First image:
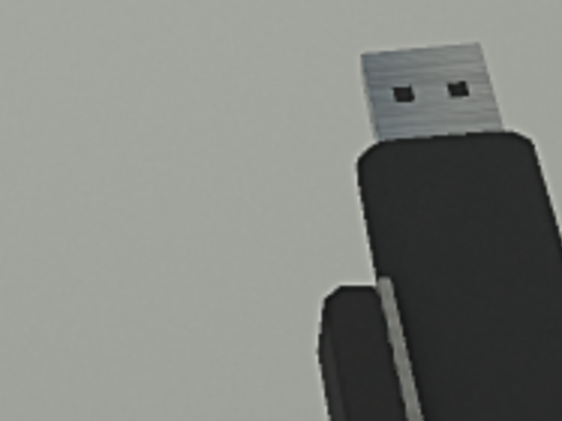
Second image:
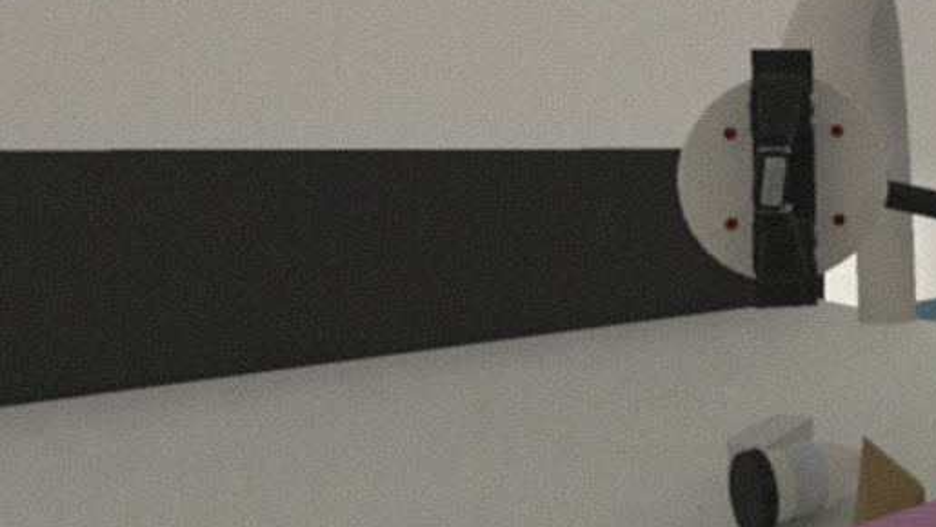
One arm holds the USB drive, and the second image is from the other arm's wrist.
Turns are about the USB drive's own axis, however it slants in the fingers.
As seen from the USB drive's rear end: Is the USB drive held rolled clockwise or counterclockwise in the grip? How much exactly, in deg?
counterclockwise, 7°
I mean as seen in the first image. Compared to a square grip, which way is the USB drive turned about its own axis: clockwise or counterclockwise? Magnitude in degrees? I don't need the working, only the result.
counterclockwise, 7°
